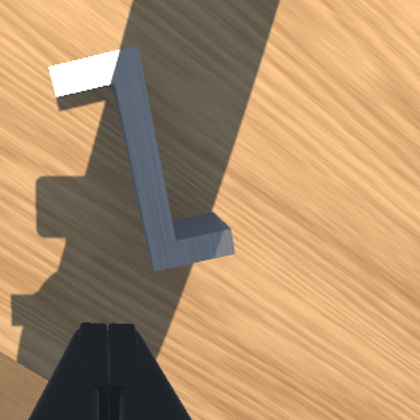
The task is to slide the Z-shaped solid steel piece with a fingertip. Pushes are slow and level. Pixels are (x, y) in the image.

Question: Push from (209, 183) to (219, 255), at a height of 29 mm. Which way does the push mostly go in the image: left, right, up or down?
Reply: down

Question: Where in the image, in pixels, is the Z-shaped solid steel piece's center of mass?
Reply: (143, 160)

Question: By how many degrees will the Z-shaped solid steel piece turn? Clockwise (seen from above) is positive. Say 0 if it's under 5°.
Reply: 10
